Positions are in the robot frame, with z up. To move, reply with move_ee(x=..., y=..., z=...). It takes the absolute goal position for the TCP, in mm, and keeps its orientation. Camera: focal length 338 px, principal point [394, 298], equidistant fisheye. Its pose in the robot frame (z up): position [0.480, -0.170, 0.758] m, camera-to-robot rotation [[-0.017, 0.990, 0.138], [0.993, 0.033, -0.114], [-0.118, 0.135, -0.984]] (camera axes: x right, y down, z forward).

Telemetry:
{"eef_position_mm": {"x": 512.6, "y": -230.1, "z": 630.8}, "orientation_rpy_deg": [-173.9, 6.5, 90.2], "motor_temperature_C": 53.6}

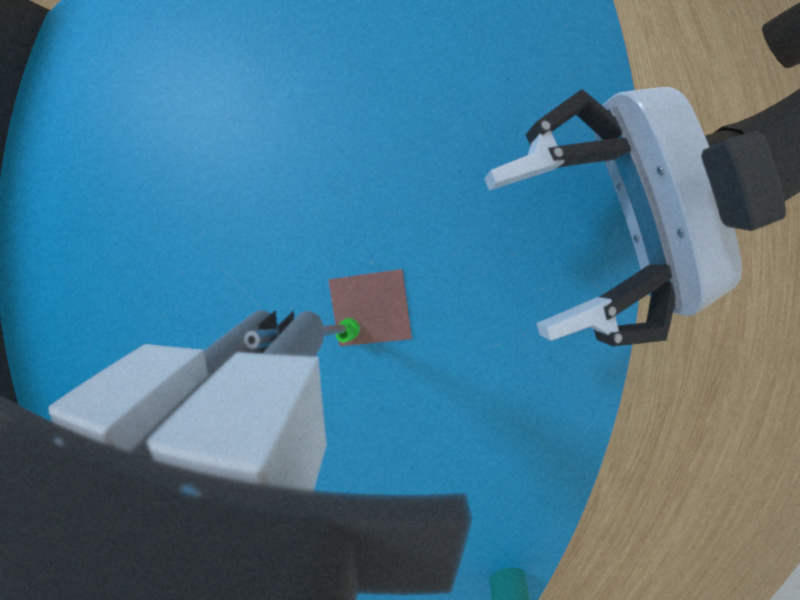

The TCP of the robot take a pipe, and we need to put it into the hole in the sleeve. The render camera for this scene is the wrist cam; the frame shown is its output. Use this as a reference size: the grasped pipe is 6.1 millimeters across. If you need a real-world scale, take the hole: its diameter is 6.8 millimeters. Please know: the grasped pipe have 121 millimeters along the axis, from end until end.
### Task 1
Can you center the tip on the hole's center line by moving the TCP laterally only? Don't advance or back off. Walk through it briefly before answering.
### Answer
Now at {"x": 512.6, "y": -230.1, "z": 630.8}
Move by {"x": 5.0, "y": -0.2, "z": 0.0}
x: 512.6 + 5.0 = 517.6
y: -230.1 - 0.2 = -230.3
z: 630.8 + 0.0 = 630.8
=> move_ee(x=517.6, y=-230.3, z=630.8)
